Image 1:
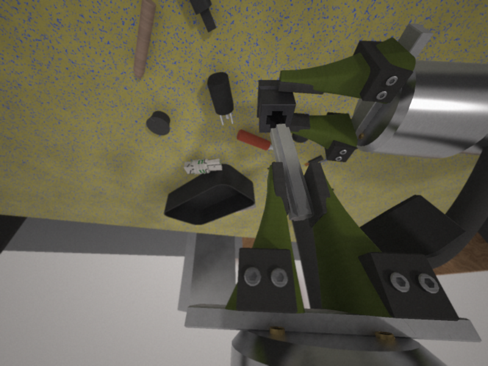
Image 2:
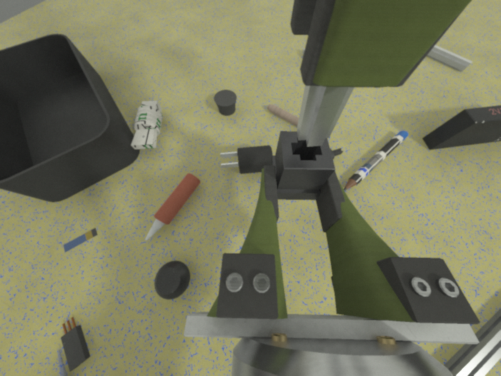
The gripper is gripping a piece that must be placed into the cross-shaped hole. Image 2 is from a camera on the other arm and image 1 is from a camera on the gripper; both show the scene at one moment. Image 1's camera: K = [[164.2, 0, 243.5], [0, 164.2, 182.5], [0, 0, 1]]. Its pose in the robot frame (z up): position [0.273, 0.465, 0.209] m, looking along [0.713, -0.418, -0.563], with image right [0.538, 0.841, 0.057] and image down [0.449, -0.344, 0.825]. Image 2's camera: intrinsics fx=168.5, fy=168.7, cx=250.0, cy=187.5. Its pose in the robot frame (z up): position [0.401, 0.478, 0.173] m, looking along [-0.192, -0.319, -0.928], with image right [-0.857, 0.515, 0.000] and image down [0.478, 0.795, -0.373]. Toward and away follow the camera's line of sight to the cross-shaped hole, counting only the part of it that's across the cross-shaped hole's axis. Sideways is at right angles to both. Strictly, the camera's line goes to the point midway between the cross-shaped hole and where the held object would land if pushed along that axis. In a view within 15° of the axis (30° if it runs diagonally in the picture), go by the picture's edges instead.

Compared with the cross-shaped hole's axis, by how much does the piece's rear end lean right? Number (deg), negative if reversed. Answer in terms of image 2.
-4
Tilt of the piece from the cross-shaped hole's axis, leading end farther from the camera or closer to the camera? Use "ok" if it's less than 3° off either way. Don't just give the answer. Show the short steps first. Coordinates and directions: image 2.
If it were straight, the piece would be seen about 48° from end-on
It's seen about 38° from end-on
Its rear end leans 48 - 38 = 10° closer to the camera, so its leading end points farther from the camera
=> farther
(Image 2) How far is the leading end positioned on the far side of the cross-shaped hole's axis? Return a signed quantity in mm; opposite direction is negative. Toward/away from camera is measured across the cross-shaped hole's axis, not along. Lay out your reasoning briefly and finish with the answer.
Image 2: leading end at (312, 133), cross-shaped hole at (306, 148)
Image 1: leading end at (279, 130), cross-shaped hole at (276, 119)
Let g be the gap along the axis, d the offset away from image 2's camera, and s the offset to the right in image 2
s ≈ -0.2 mm
In image 2 it looks 6.7 mm out along the axis: 0.69 g + 0.72 d = 6.7
In image 1 it looks 7.7 mm out along the axis: 0.58 g - 0.53 d - 0.62 s = 7.7
Solving: g = 11.5 mm, d = -1.7 mm
=> -1.7
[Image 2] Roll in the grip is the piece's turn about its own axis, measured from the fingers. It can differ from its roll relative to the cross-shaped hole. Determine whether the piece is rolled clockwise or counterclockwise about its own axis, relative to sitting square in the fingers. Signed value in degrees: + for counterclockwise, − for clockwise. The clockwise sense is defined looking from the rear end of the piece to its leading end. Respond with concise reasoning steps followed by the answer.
Across its leading end, its midline runs from (297, 134) to (328, 132)
Square in the fingers, that would run from (297, 134) to (328, 131)
So it's rolled about 1° clockwise
=> -1
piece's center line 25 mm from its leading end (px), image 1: (286, 159)
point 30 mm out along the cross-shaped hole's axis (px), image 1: (279, 148)
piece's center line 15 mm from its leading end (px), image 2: (321, 106)
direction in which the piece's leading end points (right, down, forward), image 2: [0.14, 0.33, 0.94]
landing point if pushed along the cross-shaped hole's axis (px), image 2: (304, 150)
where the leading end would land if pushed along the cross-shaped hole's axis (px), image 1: (277, 121)
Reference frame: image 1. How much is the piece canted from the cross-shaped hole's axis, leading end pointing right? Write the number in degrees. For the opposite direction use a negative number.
-6
